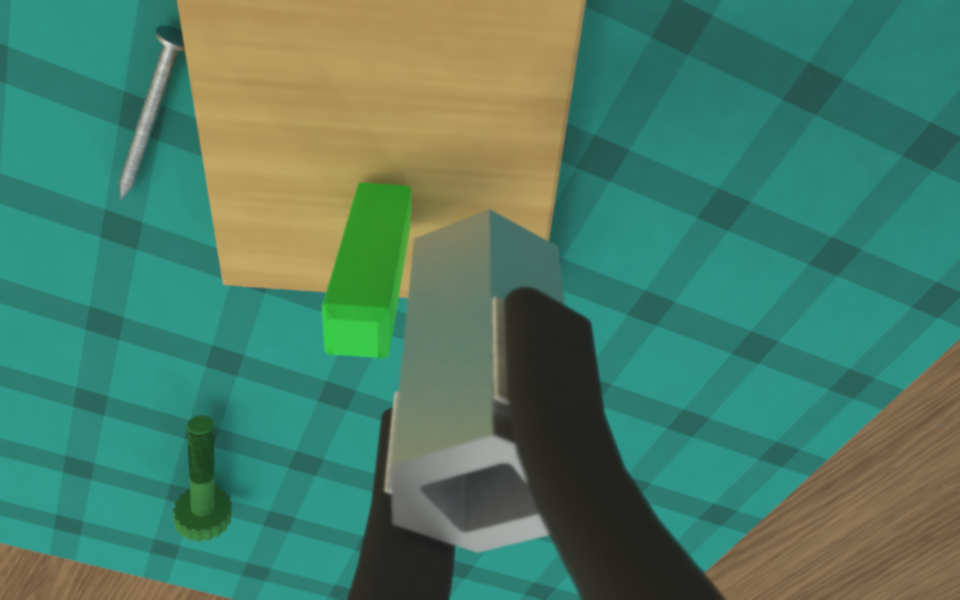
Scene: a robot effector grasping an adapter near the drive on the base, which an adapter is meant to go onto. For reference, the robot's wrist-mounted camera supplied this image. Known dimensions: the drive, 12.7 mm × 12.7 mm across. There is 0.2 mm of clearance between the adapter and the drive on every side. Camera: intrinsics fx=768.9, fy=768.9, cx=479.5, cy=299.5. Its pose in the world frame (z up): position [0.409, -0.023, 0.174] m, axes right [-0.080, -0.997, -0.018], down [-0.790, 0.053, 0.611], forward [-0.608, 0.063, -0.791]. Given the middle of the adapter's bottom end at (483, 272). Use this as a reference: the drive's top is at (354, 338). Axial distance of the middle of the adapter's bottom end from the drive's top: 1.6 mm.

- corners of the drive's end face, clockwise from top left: (325, 315), (382, 318), (382, 360), (328, 356)
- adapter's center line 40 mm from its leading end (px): (484, 465)
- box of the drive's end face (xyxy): [325, 315, 382, 360]
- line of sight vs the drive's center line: 42°
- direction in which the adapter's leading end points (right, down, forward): [0.00, -0.69, 0.73]
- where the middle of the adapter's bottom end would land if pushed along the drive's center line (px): (483, 267)
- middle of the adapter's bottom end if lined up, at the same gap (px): (353, 343)
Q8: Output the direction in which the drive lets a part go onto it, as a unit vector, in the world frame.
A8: [0.00, 0.00, -1.00]
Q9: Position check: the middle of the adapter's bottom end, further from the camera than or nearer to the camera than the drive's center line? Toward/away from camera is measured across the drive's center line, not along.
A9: nearer
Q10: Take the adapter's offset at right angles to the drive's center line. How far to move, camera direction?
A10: 20.4 mm away from the camera.
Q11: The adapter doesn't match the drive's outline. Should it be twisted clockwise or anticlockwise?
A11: clockwise
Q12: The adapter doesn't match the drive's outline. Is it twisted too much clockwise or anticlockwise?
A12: anticlockwise
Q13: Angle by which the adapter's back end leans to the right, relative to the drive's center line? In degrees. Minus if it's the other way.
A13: 2
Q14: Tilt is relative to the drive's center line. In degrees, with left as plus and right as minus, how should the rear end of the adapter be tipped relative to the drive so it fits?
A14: +2°
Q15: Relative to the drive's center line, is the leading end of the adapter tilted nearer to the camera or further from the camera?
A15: nearer
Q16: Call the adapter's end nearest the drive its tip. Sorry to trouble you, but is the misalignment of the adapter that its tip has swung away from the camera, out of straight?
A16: No
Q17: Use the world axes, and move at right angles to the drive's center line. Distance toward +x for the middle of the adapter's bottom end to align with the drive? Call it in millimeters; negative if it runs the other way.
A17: -14.8
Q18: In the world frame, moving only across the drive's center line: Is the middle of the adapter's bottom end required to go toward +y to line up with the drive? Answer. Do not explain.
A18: yes
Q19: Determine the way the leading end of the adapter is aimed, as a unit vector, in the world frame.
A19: [0.10, 0.01, -0.99]
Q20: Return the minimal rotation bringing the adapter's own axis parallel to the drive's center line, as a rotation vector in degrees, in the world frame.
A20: [-1, 6, 0]
